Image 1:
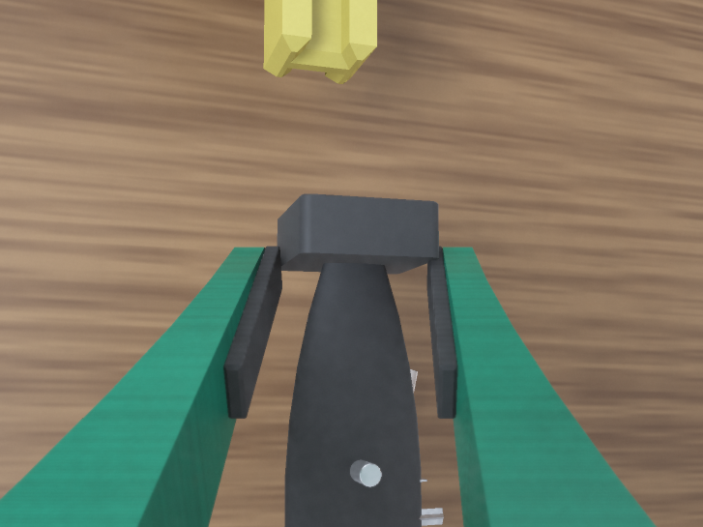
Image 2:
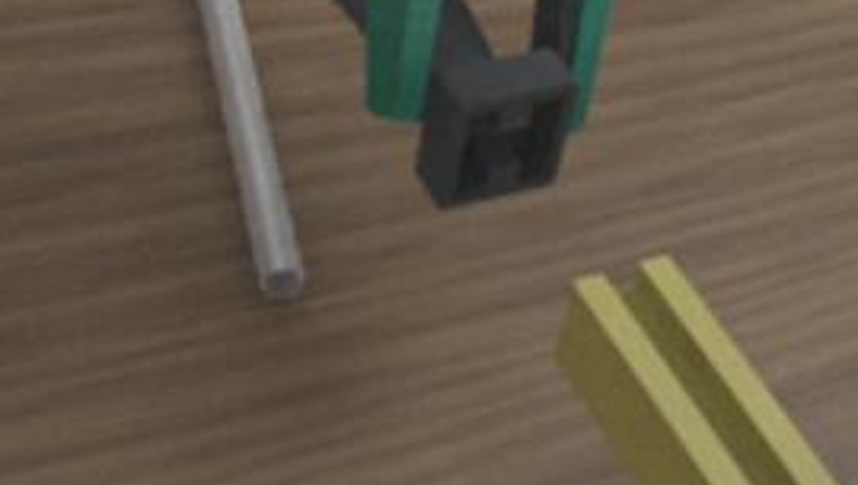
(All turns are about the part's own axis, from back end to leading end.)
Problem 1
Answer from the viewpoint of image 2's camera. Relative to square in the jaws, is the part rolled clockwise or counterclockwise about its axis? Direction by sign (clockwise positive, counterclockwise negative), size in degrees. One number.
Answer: -18
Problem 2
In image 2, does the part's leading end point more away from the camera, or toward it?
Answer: toward
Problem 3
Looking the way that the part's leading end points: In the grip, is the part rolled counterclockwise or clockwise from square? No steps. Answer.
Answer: clockwise
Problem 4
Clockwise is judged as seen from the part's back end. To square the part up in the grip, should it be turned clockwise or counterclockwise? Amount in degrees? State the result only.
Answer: 18° counterclockwise
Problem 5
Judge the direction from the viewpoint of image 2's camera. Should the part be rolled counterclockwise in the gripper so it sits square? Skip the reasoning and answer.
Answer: no
